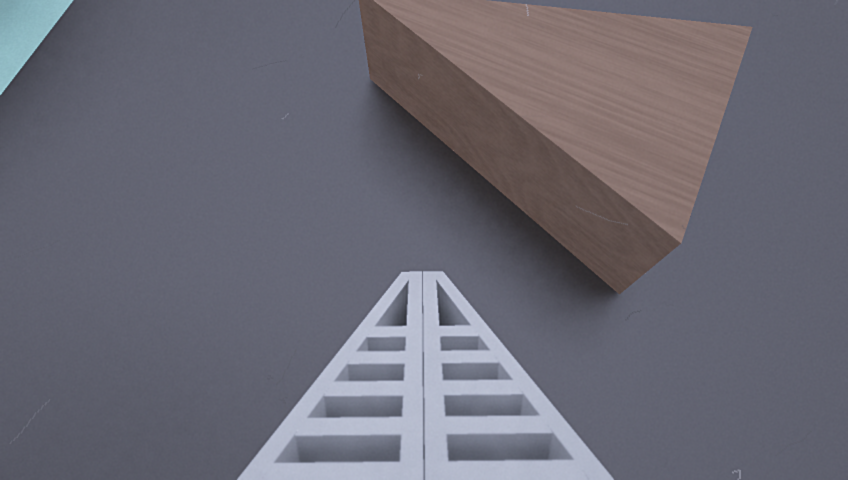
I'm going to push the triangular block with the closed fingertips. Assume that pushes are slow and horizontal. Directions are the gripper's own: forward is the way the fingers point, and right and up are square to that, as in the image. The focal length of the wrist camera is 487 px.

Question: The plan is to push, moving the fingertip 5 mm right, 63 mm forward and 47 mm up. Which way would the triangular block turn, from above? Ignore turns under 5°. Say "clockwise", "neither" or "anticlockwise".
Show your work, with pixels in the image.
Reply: The push goes from (422, 292) to (437, 32).
In the image, it goes mostly up.
The center of mass is at (567, 118).
The push's line passes left of the center of mass.
Pushing up, left of the center of mass, turns it clockwise.
Answer: clockwise
